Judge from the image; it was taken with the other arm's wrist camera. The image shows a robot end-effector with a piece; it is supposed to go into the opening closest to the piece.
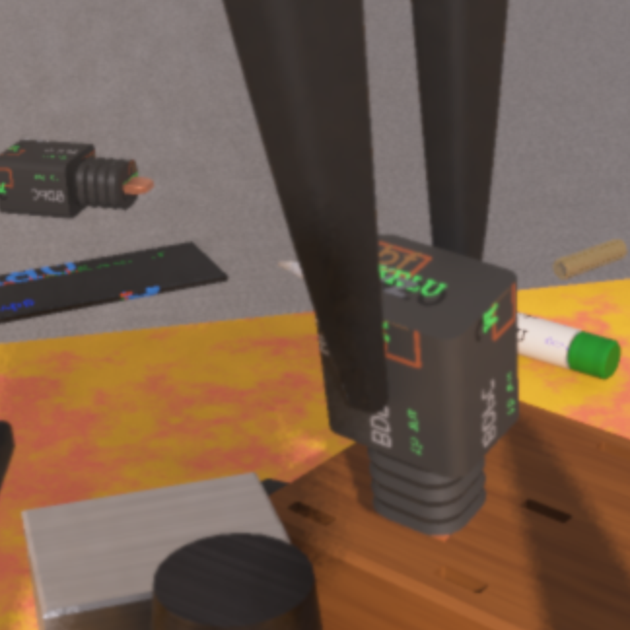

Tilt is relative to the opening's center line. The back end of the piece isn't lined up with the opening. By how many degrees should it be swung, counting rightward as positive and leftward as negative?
+4°
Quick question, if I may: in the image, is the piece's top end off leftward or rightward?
It is off 4° leftward.
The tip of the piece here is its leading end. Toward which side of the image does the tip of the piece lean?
Right
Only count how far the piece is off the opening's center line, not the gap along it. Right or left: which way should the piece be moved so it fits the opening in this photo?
right
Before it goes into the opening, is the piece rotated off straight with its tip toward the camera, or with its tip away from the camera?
It's rotated with its tip away from the camera.
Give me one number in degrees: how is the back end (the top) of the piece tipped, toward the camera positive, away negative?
+11°
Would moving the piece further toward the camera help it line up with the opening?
No
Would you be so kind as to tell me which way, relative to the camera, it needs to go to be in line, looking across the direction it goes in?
Away from the camera
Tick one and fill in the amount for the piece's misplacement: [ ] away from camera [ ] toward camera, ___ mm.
Toward camera, 2 mm
